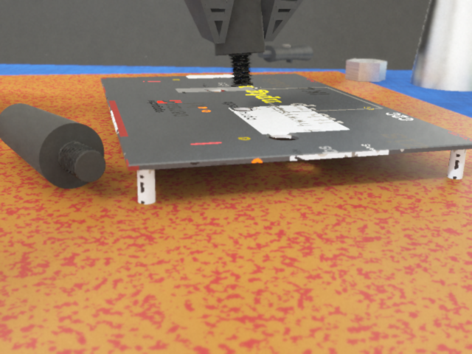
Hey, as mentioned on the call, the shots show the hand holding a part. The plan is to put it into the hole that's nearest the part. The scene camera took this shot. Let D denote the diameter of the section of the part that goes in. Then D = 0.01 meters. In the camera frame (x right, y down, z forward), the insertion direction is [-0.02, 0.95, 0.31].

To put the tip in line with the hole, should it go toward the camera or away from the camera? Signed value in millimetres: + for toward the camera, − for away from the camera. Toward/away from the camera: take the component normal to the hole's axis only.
1.3
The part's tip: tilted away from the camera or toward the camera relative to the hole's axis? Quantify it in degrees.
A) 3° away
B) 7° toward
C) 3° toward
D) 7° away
B
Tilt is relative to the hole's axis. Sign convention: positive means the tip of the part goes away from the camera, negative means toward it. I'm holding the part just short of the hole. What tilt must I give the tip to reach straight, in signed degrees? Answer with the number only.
7
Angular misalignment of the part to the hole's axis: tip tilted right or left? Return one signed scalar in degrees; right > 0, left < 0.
5
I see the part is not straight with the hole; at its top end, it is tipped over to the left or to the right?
It is tipped to the left.
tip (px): (242, 86)
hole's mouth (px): (243, 108)
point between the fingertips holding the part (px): (238, 39)
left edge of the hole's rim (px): (231, 108)
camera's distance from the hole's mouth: 23.6 cm
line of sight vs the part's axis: 88°
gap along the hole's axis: 9.2 mm
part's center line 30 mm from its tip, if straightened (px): (243, 11)
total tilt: 9°
